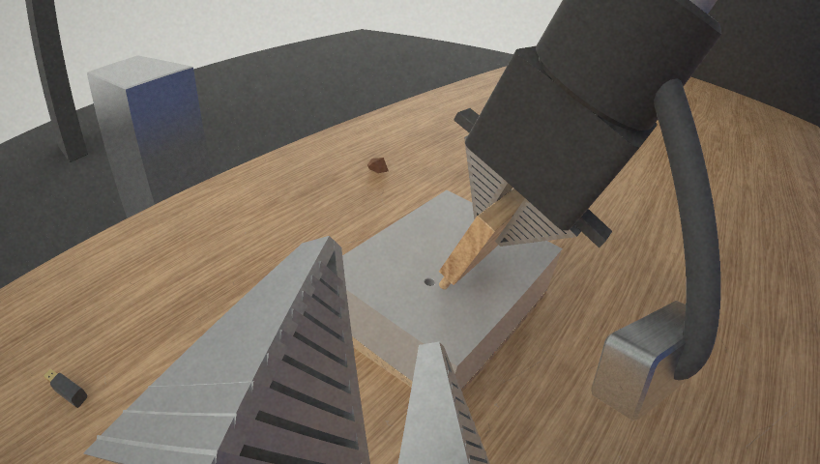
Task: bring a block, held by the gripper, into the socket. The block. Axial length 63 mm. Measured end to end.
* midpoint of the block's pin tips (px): [460, 270]
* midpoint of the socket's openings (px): [448, 266]
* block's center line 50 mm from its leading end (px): [498, 219]
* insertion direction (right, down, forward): [-0.08, 0.79, 0.61]
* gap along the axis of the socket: 1.4 mm
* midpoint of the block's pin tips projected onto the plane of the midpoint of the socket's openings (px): [460, 272]
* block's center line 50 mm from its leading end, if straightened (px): [473, 204]
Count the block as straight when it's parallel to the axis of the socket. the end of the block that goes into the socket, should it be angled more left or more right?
right
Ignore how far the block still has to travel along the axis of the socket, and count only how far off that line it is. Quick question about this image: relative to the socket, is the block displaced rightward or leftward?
It's displaced rightward.
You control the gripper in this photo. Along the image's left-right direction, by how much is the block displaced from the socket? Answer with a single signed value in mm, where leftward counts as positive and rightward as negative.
-8.1 mm
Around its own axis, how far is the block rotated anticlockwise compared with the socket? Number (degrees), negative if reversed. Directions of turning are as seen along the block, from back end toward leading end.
1
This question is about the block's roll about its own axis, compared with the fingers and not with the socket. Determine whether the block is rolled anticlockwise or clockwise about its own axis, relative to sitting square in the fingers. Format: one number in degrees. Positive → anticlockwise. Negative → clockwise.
1
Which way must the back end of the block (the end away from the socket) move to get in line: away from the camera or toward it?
Away from the camera
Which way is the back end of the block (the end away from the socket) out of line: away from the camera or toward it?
Toward it
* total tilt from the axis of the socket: 19°
